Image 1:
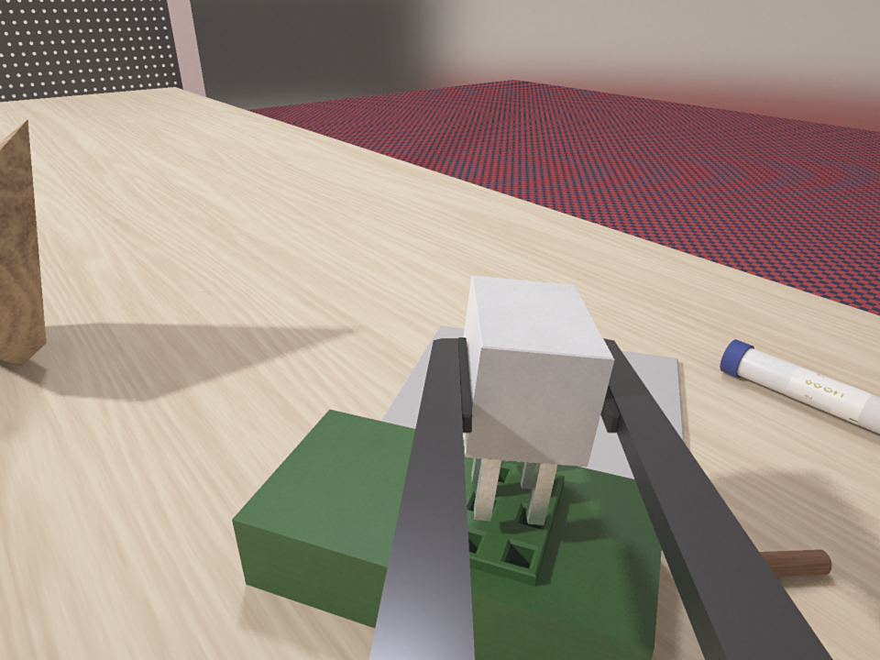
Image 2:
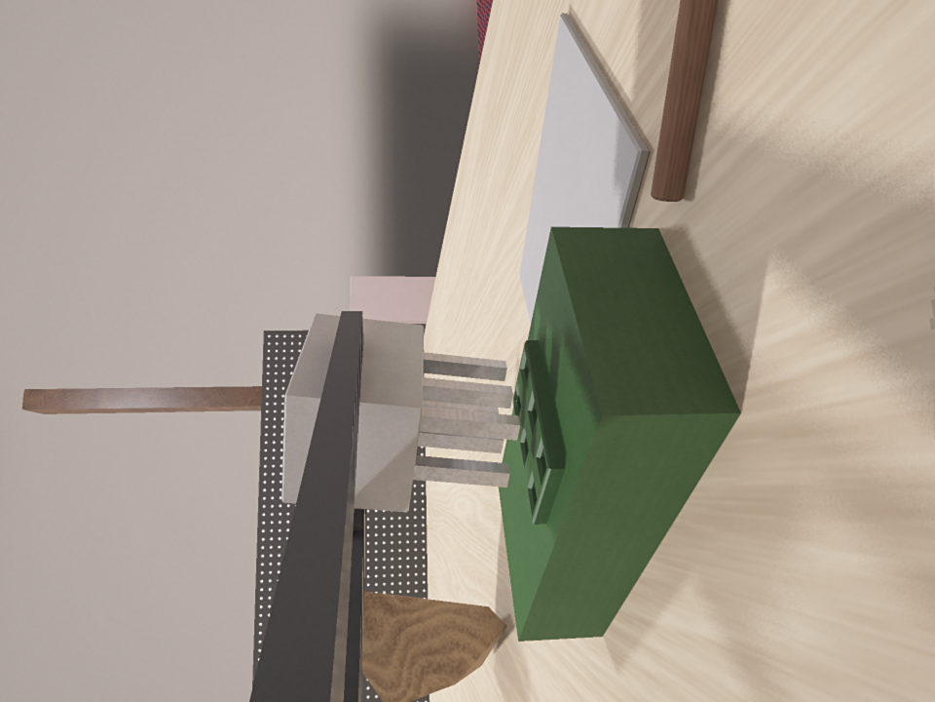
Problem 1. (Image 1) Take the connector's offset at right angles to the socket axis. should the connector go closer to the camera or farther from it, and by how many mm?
closer to the camera, 4.9 mm
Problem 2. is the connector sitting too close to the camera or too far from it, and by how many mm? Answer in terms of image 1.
too far from the camera, 4.9 mm
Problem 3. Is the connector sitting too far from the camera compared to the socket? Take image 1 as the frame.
Yes
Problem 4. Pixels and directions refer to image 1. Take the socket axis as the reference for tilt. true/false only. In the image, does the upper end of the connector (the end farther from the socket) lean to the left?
false
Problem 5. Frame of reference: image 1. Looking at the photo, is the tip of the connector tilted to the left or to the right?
To the left.
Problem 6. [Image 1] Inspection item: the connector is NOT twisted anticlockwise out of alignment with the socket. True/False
False
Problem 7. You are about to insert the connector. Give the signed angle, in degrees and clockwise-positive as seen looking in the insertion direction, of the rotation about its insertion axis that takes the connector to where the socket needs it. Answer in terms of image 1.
+20°
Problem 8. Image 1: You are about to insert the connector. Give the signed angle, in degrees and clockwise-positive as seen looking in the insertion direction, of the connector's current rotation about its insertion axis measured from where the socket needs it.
-20°
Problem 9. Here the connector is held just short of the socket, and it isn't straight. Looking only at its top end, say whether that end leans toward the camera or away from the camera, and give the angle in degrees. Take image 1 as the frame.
Away from the camera, 4°
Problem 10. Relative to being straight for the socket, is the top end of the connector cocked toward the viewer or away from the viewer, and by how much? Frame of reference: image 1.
Away from the viewer, 4°
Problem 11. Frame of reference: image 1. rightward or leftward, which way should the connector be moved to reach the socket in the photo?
rightward
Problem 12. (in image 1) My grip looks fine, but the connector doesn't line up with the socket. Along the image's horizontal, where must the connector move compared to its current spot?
To the right of it.
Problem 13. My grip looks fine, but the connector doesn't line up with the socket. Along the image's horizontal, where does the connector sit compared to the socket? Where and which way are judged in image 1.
To the left of it.
